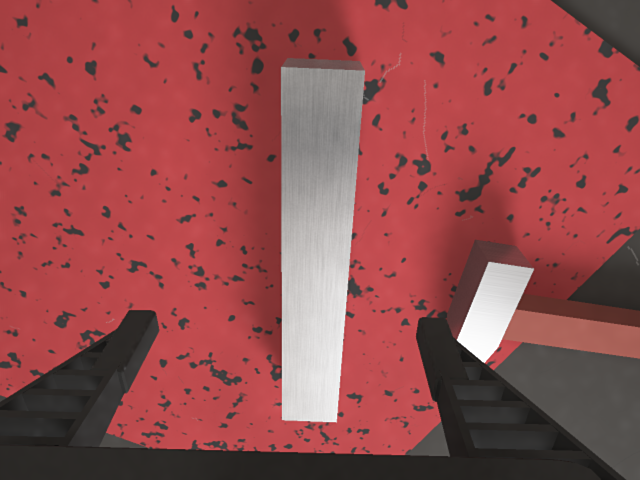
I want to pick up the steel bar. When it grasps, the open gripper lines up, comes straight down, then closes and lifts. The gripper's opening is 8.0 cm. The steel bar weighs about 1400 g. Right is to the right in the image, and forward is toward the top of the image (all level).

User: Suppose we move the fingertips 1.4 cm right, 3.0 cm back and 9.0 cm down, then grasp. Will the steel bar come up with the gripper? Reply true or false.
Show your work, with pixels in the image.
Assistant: Open fingertips: (252, 257) and (406, 260)
Their height above the table: 0.9 cm
Way in: clear.
The fingers overlap it by 2.2 cm from their tips.
Width at the pads: 3.1 cm
Once gripped, the pads press on it head-on.
Weight: about 1400 g
Center of mass: (315, 266), 0.1 cm horizontally from the middle of where it's gripped
The pads can hold that.
Answer: true
